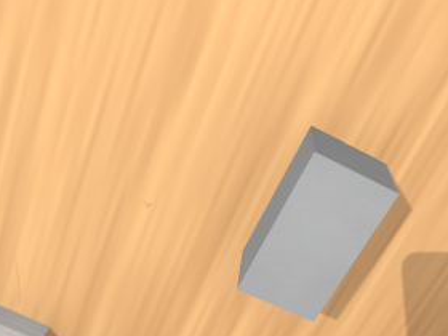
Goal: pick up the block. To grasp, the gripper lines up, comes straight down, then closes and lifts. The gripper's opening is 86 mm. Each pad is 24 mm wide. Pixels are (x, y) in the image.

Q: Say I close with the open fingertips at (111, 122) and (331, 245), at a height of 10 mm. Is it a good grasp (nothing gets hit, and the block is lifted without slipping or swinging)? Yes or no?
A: No
